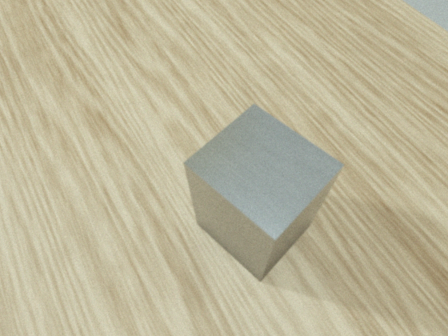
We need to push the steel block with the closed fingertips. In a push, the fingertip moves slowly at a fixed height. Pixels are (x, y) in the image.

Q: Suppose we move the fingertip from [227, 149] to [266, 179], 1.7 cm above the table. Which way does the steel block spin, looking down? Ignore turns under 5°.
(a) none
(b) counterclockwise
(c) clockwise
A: c
